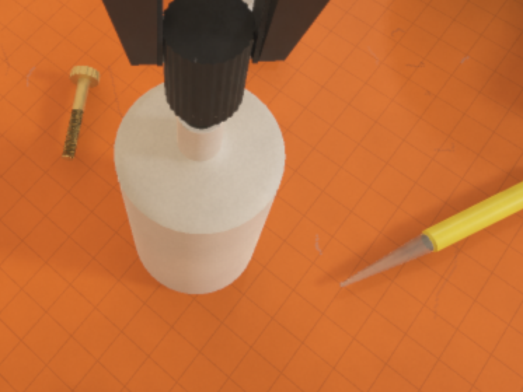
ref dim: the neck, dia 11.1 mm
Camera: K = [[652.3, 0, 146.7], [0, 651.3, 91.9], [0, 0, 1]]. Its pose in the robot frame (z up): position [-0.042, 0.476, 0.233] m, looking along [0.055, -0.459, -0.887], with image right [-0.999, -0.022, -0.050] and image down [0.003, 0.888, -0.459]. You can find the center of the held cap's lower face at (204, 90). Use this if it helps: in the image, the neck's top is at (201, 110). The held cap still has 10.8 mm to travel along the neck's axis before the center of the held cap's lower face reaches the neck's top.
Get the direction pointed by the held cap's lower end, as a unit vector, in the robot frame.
[0.00, 0.00, -1.00]
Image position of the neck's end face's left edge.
(176, 109)
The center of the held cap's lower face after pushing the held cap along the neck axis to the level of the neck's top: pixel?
(202, 113)
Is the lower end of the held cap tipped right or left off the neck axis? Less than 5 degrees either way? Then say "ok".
ok
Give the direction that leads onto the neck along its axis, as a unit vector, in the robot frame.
[0.00, 0.00, -1.00]
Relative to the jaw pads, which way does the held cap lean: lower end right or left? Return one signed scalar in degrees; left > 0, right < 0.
-2
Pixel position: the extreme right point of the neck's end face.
(226, 112)
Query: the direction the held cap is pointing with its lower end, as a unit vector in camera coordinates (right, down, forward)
[0.05, 0.46, 0.89]
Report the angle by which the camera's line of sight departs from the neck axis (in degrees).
26 degrees
